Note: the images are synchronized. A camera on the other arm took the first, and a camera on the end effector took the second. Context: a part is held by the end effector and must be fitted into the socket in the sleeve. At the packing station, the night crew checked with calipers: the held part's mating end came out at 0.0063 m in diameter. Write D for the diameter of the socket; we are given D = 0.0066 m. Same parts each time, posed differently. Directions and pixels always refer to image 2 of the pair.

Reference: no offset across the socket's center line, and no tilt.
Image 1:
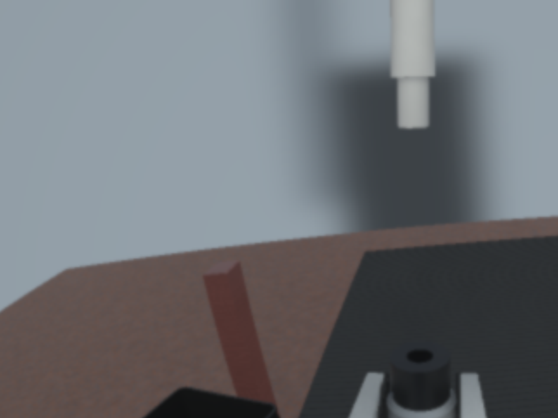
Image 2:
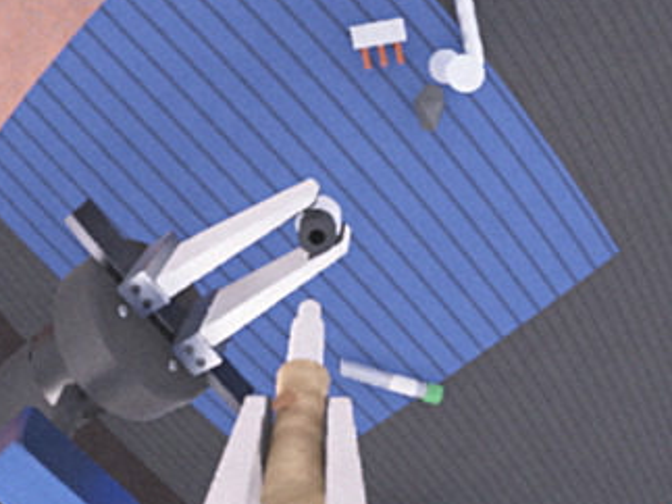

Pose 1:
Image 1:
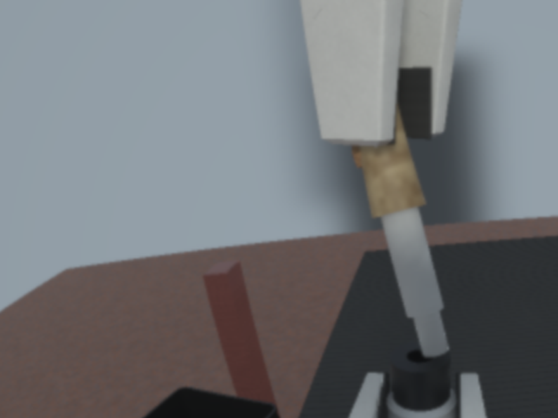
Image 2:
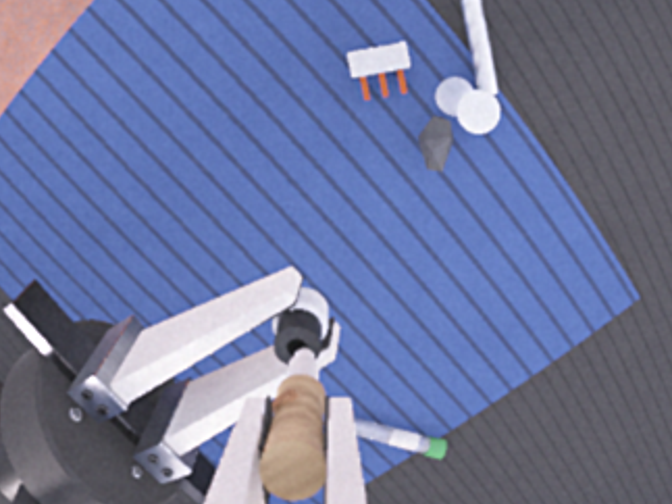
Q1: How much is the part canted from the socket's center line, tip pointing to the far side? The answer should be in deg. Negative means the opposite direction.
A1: 18

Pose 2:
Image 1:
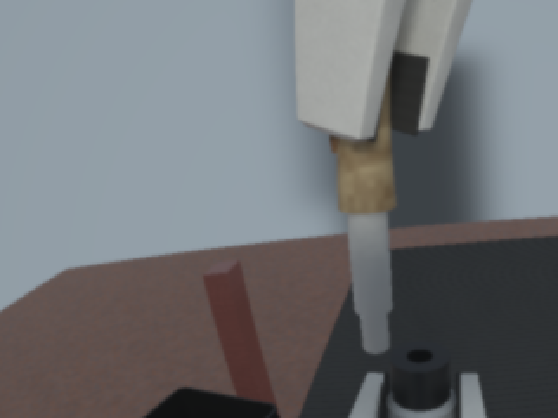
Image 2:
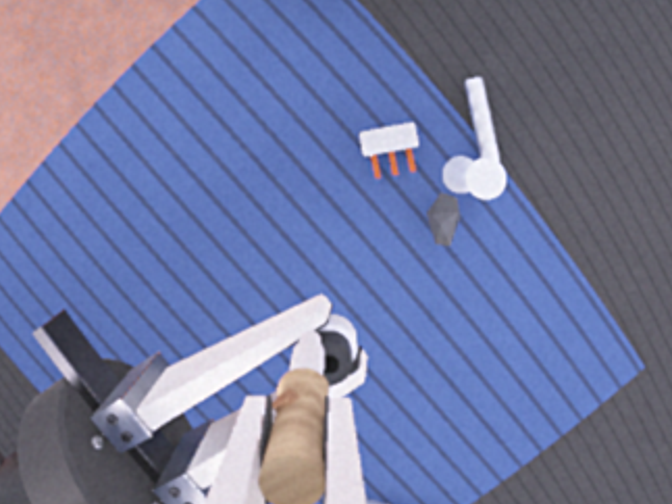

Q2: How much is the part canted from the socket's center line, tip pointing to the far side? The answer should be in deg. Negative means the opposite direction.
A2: 0

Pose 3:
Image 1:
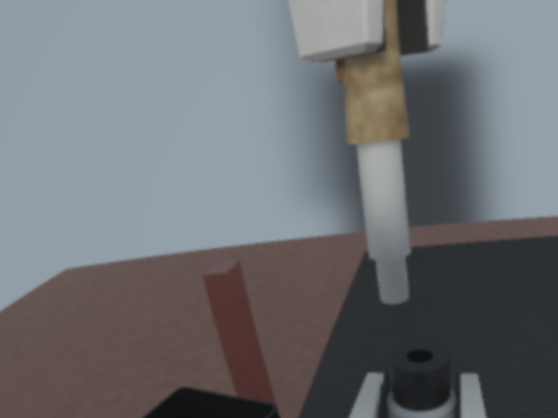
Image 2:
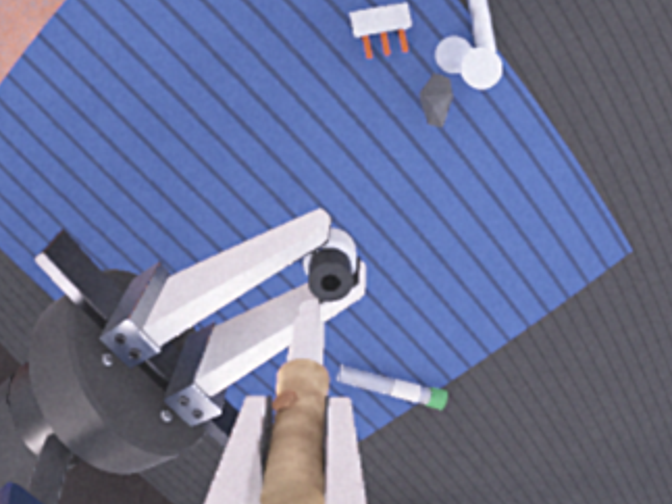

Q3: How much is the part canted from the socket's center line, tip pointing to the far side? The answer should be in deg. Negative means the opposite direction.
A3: 3
